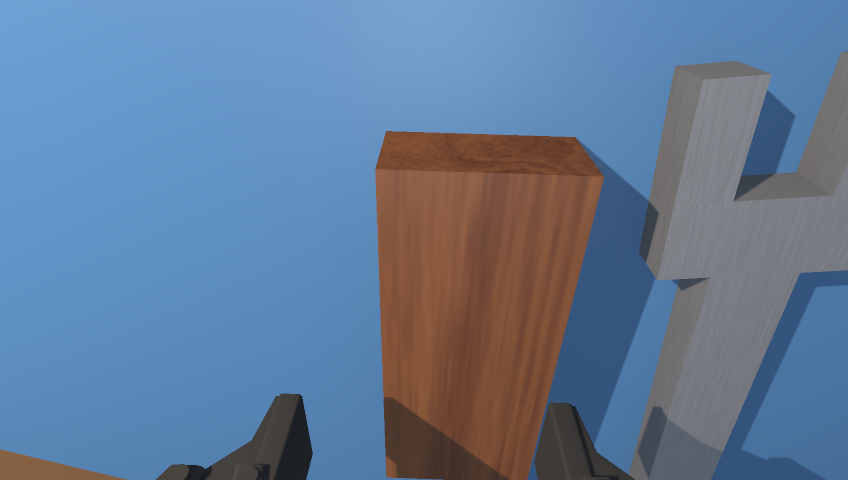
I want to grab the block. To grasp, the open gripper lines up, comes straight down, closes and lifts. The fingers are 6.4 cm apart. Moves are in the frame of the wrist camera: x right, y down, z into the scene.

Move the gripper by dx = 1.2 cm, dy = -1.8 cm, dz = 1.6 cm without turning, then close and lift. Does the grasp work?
Yes
